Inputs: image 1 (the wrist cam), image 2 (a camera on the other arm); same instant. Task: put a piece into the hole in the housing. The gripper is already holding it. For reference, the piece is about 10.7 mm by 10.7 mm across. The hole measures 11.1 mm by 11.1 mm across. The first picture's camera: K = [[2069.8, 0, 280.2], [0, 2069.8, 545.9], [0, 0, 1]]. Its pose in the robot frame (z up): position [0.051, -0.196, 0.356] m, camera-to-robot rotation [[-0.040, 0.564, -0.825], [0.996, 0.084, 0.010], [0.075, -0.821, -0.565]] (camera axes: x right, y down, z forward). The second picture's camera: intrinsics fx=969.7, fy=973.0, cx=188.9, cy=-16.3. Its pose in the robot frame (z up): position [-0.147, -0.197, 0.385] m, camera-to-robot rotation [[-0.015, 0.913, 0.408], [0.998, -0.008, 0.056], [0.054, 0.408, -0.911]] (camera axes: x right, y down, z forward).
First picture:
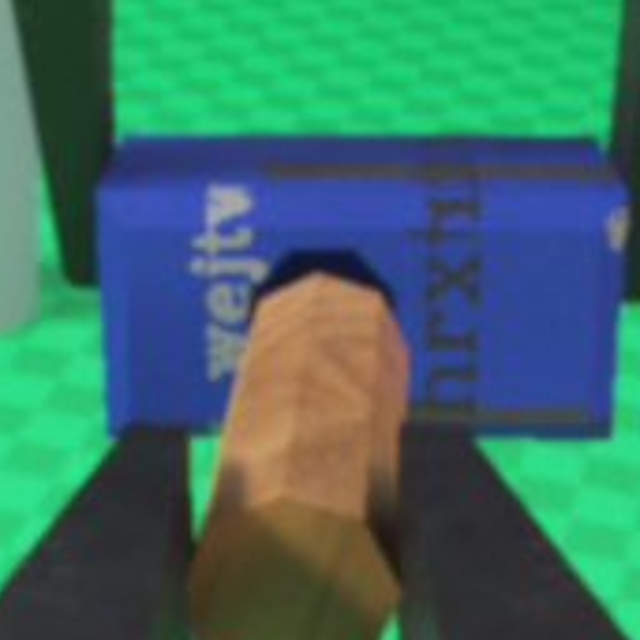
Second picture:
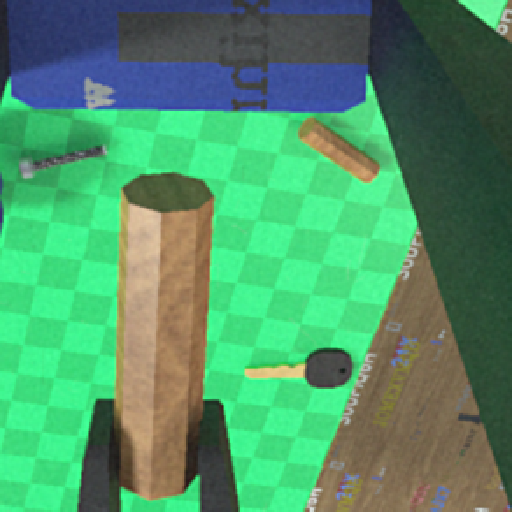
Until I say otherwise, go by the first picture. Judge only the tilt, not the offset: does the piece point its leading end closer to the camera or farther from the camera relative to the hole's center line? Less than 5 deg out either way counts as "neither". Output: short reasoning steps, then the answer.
Leading end at (324,354)
30 mm back along its center line: (300,524)
If it were straight, that would be at (322,515)
The difference has a component of 9.3 px farther from the camera
At about 16.43 px/mm, that's 9.3 / 16.43 = 0.6 mm
Its back end leans asin(0.6 / 30) = 1° that way, so its leading end points closer to the camera
So: neither

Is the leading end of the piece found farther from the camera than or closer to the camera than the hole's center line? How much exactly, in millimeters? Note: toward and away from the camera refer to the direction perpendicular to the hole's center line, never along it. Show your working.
The first picture: leading end at (324,354), hole at (321,323)
The second picture: leading end at (167,191), hole at (166,89)
Let g be the gap along the axis, d the offset away from the first picture's camera, and s the offset to the right in the first picture
s ≈ 0.2 mm
In the first picture it looks 2.1 mm out along the axis: 0.29 g + 0.96 d = 2.1
In the second picture it looks 12.4 mm out along the axis: 0.95 g - 0.32 d + 0.01 s = 12.4
Solving: g = 12.5 mm, d = -1.6 mm
So: Closer, 1.6 mm

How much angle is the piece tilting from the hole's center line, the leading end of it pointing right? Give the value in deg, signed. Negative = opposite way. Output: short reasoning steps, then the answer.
Leading end at (324,354)
30 mm back along its center line: (300,524)
If it were straight, that would be at (322,515)
The difference has a component of 21.5 px left
At about 17.74 px/mm, that's 21.5 / 17.74 = 1.2 mm
Its back end leans asin(1.2 / 30) = 2° that way, so its leading end points right
So: 2
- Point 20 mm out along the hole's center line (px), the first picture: (320,410)
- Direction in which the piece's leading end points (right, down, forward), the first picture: [0.06, -0.40, 0.91]
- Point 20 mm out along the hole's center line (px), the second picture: (166,241)
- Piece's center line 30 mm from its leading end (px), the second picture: (158,404)
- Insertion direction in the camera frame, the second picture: [0.00, -0.98, -0.22]
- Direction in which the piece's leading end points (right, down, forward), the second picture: [0.04, -0.97, -0.24]
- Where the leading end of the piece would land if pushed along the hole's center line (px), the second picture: (167,94)
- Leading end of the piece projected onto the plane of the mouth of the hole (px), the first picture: (325,303)

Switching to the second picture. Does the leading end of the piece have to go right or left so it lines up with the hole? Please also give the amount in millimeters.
Left, 0.2 mm

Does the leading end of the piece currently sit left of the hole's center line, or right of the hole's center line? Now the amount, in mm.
Right, 0.2 mm
